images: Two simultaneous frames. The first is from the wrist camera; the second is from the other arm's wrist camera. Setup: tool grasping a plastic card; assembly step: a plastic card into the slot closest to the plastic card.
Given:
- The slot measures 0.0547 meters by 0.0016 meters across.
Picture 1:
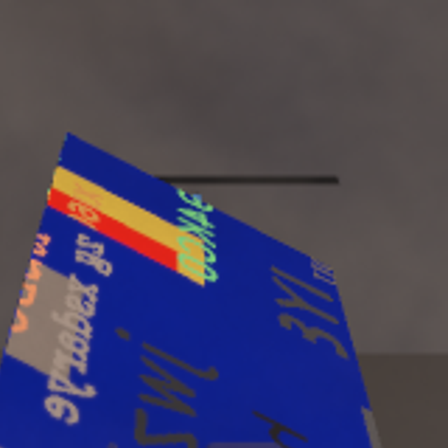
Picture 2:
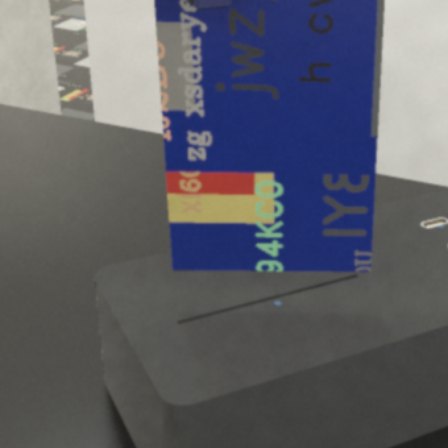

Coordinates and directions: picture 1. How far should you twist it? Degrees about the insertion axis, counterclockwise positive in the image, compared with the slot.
+27
